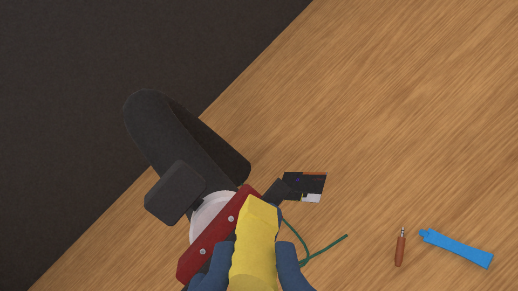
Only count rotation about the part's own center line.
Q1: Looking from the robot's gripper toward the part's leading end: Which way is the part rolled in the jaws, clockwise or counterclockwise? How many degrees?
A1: 29° clockwise

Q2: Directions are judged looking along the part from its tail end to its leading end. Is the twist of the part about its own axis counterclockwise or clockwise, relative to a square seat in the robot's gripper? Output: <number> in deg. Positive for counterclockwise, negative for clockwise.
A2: -29
